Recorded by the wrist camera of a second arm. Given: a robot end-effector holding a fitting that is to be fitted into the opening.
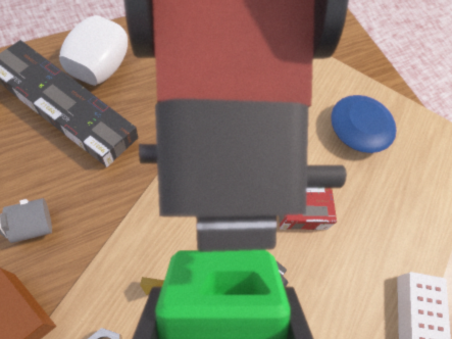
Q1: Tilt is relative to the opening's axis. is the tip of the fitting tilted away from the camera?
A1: no
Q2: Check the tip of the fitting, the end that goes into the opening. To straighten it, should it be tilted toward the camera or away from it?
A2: Away from it
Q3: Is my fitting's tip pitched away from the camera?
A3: No.
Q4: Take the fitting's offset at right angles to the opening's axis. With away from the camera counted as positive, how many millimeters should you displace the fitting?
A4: 5.5 mm
